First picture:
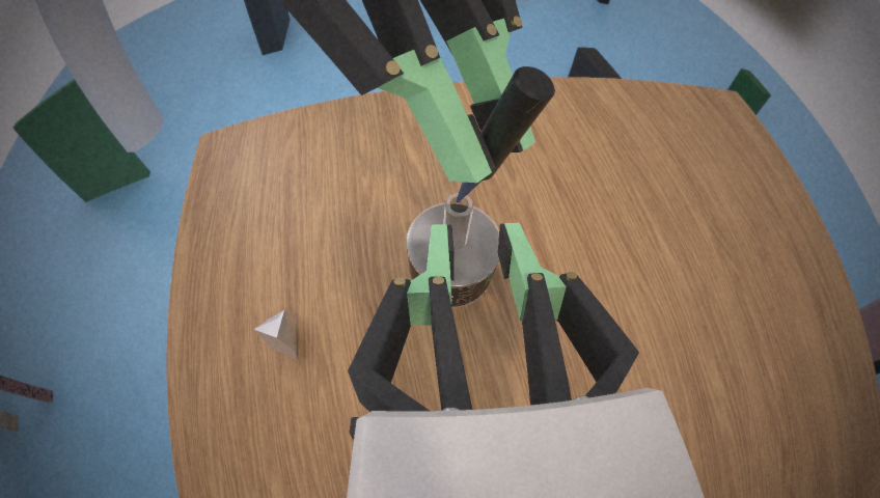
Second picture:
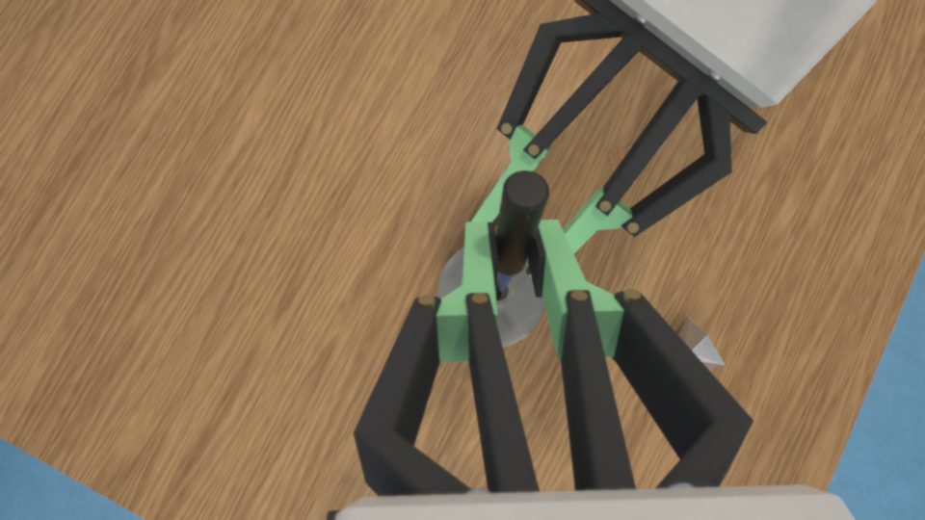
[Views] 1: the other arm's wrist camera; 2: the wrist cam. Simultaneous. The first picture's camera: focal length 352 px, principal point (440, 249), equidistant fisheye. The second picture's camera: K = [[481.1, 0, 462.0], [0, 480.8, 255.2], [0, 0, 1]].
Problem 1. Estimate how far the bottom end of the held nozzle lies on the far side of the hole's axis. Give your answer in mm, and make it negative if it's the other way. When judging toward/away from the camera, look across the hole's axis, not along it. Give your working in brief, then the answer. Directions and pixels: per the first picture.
Tip at (457, 201), hole at (459, 204)
Gap along the axis ≈ 4.6 mm
Pushed straight in, it lands at (457, 206)
Its miss has a component of 1.8 px closer to the camera
Scale that way ≈ 1.55 px/mm
Offset = 1.8 / 1.55 = 1.2 mm
Answer: -1.2

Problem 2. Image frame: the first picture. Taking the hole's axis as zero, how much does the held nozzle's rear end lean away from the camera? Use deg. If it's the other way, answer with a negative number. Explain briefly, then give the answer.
Tip at (457, 201)
50 mm back along its center line: (488, 153)
If it were straight, that would be at (465, 132)
The difference has a component of 14.9 px closer to the camera
At about 1.75 px/mm, that's 14.9 / 1.75 = 8.5 mm
Its rear end leans asin(8.5 / 50) = 10° that way, so its tip points farther from the camera
Answer: -10

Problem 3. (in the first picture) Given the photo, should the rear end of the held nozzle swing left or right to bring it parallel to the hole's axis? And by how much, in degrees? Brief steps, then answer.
Tip at (457, 201)
50 mm back along its center line: (488, 153)
If it were straight, that would be at (465, 132)
The difference has a component of 25.1 px right
At about 2.5 px/mm, that's 25.1 / 2.5 = 10.0 mm
Its rear end leans asin(10.0 / 50) = 12° that way, so its tip points left
Answer: Left, 12 deg
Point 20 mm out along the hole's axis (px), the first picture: (462, 181)
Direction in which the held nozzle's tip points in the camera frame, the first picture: [-0.20, 0.26, 0.94]
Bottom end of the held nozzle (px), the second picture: (501, 289)
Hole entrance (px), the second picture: (497, 290)
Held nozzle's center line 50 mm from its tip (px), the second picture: (511, 248)
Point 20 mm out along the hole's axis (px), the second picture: (501, 288)
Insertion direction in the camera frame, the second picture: [-0.01, 0.12, 0.99]
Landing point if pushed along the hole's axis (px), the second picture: (501, 289)

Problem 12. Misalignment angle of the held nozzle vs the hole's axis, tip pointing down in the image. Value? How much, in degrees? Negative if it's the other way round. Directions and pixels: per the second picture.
15

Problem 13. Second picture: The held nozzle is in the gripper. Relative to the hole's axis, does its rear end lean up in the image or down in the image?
Up
